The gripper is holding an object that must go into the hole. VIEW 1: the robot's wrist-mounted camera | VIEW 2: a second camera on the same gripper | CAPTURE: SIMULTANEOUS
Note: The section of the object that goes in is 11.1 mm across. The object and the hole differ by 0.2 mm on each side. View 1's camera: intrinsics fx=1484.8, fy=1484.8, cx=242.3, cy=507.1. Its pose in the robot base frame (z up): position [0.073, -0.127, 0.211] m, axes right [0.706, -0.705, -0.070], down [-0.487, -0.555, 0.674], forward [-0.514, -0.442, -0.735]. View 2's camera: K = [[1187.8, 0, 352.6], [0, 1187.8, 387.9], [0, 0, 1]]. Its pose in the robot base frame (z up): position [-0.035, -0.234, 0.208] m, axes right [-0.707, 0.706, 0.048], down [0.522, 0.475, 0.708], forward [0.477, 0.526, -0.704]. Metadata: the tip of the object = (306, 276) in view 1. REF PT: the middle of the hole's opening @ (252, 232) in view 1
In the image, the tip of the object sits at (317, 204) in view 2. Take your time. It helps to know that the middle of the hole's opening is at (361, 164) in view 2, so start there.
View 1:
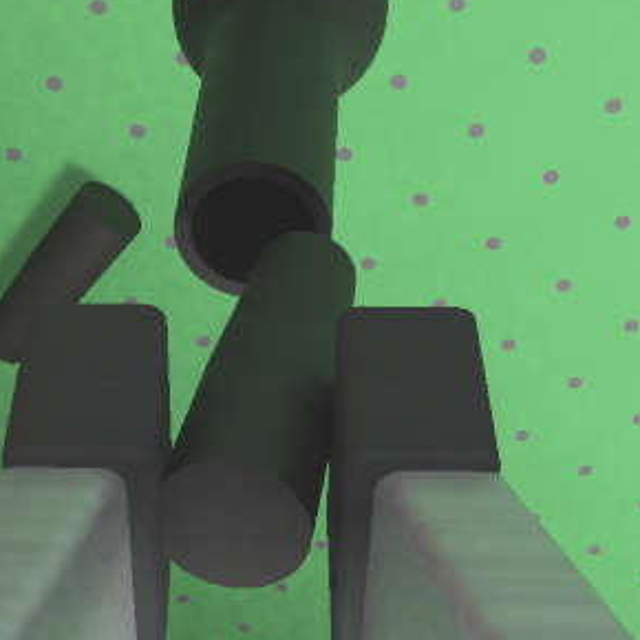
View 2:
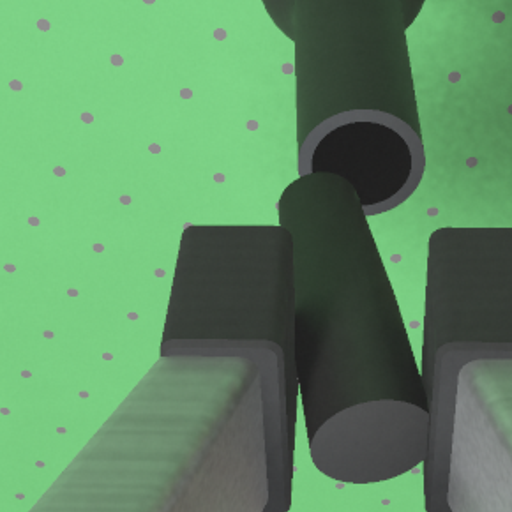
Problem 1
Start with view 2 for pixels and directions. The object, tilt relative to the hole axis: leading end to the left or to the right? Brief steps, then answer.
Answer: Leading end at (317, 204)
30 mm back along its center line: (365, 406)
If it were straight, that would be at (326, 399)
The difference has a component of 37.5 px to the right
At about 10.74 px/mm, that's 37.5 / 10.74 = 3.5 mm
Its rear end leans asin(3.5 / 30) = 7° that way, so its leading end points to the left
Final answer: left
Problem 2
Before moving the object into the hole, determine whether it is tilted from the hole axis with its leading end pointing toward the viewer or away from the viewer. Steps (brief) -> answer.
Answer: If it were straight, the object would be seen about 36° from end-on
It's seen about 40° from end-on
Its rear end leans 40 - 36 = 4° away from the viewer, so its leading end points toward the viewer
Final answer: toward
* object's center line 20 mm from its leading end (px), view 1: (266, 407)
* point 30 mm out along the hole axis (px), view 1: (227, 441)
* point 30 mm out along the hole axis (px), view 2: (378, 343)
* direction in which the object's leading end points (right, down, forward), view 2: [-0.17, -0.73, 0.66]
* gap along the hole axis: 7.1 mm
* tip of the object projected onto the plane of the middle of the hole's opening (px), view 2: (316, 167)
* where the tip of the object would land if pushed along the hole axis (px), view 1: (309, 232)
